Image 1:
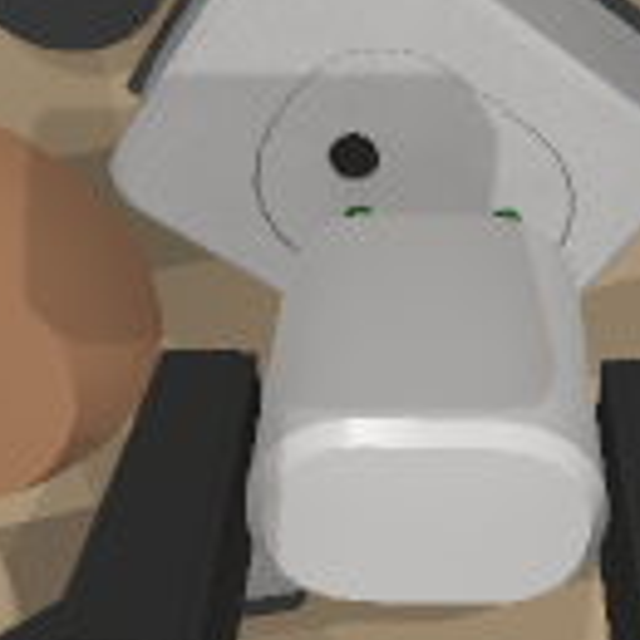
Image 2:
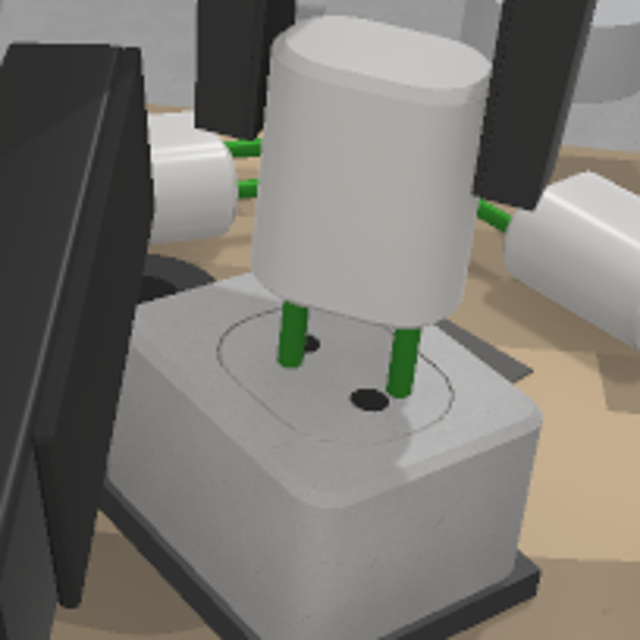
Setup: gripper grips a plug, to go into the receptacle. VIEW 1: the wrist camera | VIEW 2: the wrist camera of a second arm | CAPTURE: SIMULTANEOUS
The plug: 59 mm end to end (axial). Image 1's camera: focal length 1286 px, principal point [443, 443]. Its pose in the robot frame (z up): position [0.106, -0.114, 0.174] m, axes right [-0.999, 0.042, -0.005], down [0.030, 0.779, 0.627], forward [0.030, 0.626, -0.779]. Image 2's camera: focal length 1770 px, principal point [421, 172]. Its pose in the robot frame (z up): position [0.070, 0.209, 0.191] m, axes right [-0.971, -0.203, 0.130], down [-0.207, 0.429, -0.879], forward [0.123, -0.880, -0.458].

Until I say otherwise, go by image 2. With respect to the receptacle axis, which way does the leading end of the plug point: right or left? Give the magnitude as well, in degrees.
0°
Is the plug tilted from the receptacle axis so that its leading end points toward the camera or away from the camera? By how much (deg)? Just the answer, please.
0°
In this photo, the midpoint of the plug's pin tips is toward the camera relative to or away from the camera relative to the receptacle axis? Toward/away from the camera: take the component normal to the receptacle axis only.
toward
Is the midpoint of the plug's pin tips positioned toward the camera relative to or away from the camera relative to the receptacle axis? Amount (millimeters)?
toward, 3.3 mm
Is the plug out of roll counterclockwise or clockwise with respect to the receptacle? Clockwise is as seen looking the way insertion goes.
counterclockwise
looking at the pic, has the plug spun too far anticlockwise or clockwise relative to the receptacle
anticlockwise
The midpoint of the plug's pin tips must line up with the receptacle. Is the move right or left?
left
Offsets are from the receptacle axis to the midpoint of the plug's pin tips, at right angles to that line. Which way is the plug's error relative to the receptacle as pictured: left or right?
Right
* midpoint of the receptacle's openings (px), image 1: [415, 197]
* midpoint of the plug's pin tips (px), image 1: [433, 220]
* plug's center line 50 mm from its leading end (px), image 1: [427, 466]
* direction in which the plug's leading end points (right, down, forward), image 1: [0.00, -0.63, 0.78]
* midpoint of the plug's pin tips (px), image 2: [343, 378]
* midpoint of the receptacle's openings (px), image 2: [334, 370]
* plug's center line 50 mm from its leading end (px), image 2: [379, 106]
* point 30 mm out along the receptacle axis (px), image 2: [354, 214]
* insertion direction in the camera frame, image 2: [-0.13, 0.88, 0.46]
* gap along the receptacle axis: 1.0 mm
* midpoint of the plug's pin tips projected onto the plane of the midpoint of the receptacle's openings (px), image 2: [343, 383]
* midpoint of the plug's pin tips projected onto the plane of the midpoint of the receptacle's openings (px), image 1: [433, 216]
